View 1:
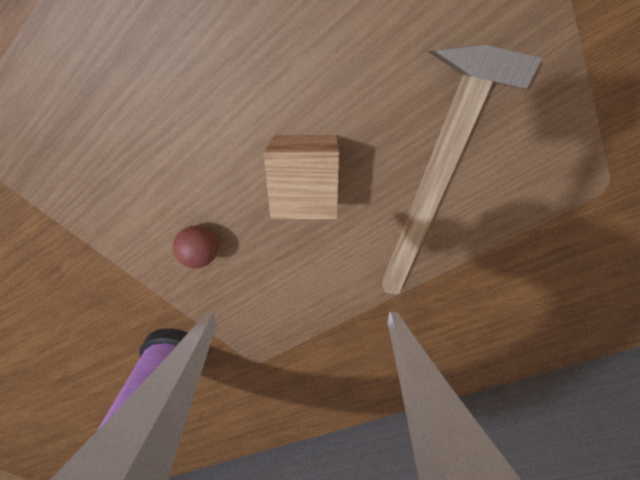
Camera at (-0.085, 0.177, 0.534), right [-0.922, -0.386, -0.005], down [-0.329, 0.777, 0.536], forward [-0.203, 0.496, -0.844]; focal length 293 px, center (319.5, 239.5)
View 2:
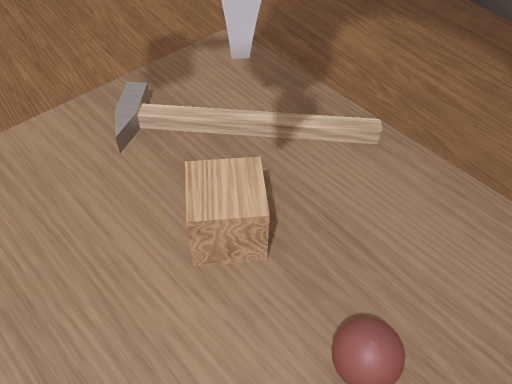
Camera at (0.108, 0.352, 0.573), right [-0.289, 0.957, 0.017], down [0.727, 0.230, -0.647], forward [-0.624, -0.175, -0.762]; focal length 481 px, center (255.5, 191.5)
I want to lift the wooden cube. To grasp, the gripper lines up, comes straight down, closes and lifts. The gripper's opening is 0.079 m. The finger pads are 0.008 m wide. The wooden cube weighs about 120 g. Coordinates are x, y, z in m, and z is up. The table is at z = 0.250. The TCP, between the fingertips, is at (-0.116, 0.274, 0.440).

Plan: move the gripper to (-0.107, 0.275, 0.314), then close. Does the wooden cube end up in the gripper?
No
